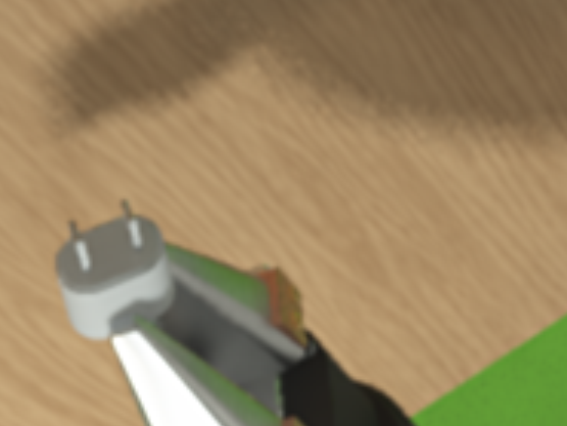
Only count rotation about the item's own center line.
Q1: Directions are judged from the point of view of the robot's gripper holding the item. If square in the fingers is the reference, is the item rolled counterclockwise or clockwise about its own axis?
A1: Clockwise
